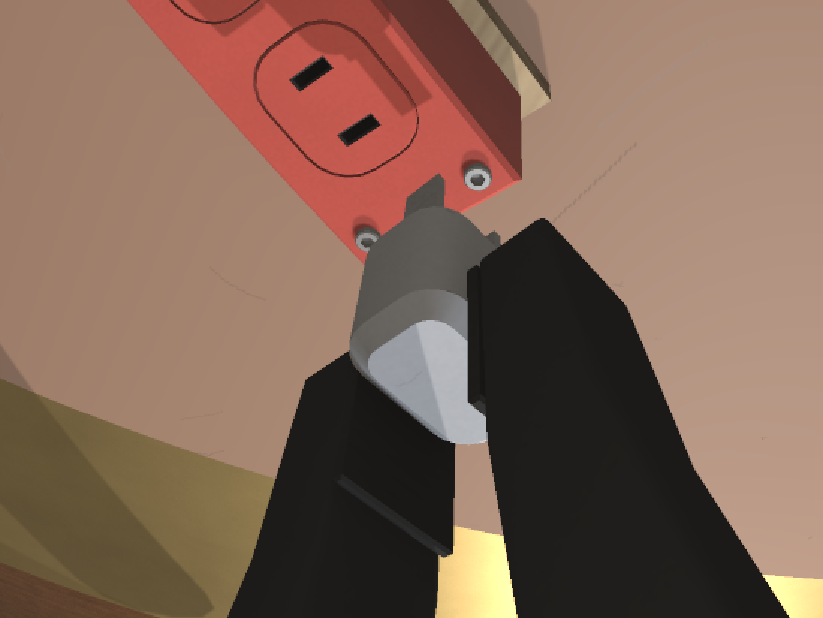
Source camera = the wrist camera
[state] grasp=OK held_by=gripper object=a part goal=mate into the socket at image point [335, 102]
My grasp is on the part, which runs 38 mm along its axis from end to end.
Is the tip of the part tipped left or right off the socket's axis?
Left

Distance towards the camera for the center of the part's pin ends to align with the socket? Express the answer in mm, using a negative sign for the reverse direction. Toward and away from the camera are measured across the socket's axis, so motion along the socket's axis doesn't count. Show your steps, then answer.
Tip at (454, 216), socket at (335, 102)
Gap along the axis ≈ 18.8 mm
Pushed straight in, it lands at (461, 153)
Its miss has a component of 16.9 px away from the camera
Scale that way ≈ 5.19 px/mm
Offset = 16.9 / 5.19 = 3.3 mm
Answer: 3.3

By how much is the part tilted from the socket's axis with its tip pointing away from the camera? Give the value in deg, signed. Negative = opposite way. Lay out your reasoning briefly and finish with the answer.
If it were straight, the part would be seen about 35° from end-on
It's seen about 30° from end-on
Its rear end leans 35 - 30 = 5° towards the camera, so its tip points away from the camera
Answer: 5

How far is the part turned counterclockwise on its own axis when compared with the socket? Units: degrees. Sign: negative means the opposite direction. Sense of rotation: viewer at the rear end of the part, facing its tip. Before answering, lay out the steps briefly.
Across its tip, its midline runs from (438, 228) to (470, 204)
Matched to the socket, that would run from (437, 226) to (471, 205)
So it's rolled about 5° counterclockwise
Answer: 5
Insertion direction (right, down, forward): [0.07, -0.47, 0.88]
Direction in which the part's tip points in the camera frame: [0.02, -0.39, 0.92]
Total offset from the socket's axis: 23.0 mm
